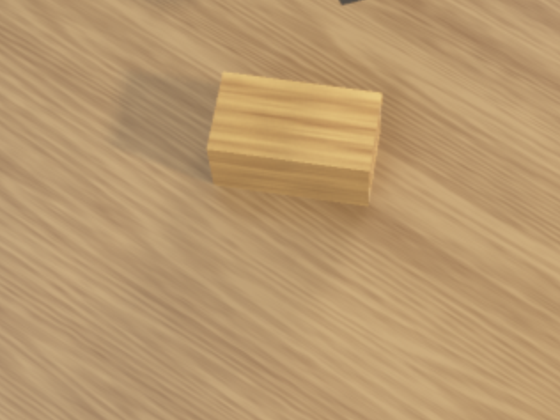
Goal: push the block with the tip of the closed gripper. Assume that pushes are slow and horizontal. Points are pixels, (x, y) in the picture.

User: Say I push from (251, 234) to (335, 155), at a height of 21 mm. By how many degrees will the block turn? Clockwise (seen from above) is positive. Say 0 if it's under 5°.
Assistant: -26
